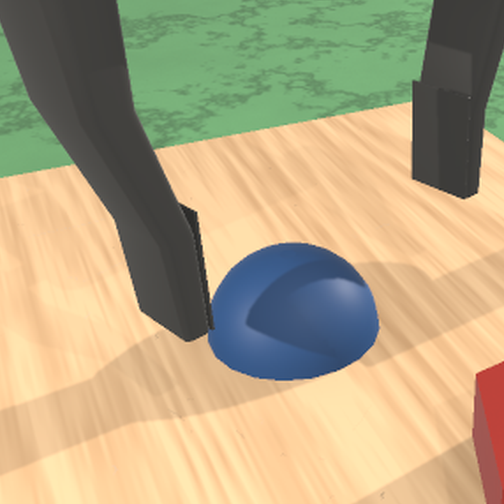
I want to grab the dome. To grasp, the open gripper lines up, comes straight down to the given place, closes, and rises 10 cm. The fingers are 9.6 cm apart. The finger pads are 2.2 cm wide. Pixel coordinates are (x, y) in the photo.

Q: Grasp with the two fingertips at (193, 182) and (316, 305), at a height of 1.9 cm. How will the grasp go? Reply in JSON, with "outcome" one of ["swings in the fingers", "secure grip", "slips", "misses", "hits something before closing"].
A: {"outcome": "hits something before closing"}
